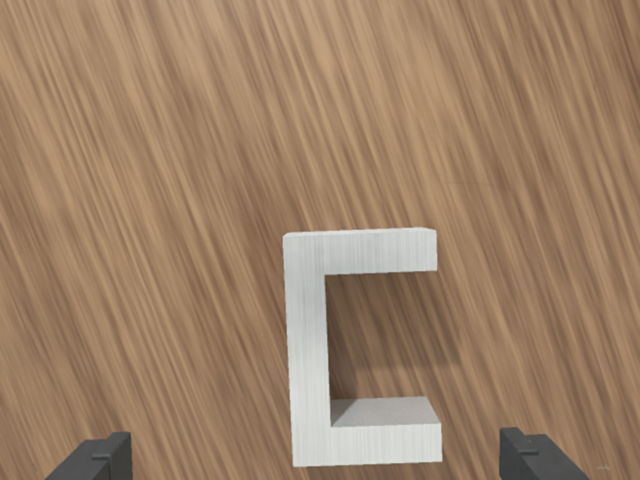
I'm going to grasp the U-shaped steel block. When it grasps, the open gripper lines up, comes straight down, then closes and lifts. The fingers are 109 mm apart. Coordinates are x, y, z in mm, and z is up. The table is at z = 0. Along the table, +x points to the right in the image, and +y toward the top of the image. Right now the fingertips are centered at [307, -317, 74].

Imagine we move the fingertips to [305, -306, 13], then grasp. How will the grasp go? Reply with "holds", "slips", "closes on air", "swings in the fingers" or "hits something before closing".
holds

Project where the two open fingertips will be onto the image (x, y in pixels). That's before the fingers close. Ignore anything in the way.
[183, 356] and [442, 353]
